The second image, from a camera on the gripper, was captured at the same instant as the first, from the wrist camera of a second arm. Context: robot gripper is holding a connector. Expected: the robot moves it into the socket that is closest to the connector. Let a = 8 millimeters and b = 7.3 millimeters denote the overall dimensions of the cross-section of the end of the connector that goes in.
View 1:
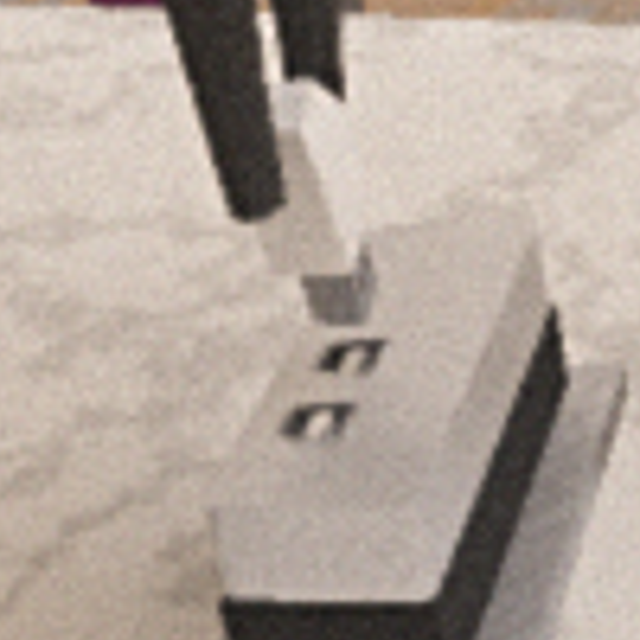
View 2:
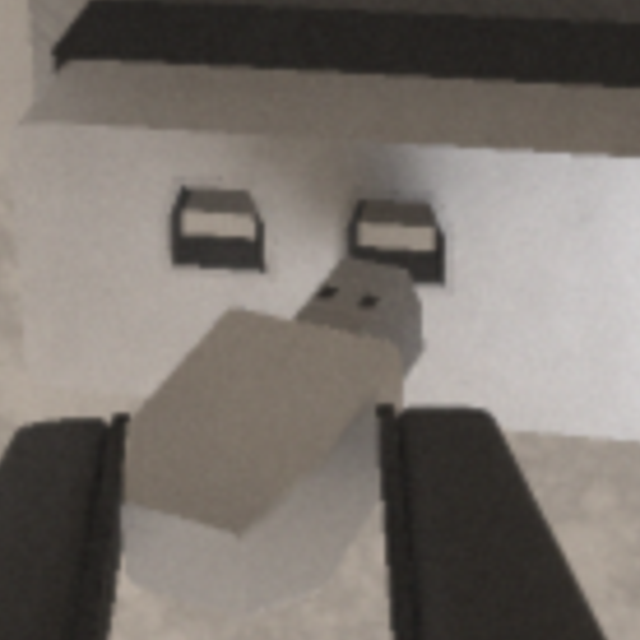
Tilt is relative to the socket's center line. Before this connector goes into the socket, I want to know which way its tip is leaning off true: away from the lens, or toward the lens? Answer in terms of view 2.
Toward the lens
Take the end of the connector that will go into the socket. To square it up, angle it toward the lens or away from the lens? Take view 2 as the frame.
Away from the lens
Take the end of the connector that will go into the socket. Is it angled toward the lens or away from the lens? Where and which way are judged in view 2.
Toward the lens
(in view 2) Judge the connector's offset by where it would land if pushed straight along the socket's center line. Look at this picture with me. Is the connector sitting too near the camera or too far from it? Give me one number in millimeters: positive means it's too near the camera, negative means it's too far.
-1.1 mm
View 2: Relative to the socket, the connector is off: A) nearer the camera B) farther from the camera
B
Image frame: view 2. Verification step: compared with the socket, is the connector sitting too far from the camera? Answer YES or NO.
YES
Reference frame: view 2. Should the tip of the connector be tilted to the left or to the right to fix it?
The tip should be tilted to the left.
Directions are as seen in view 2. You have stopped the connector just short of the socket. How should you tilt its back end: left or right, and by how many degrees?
Right, 14.8°
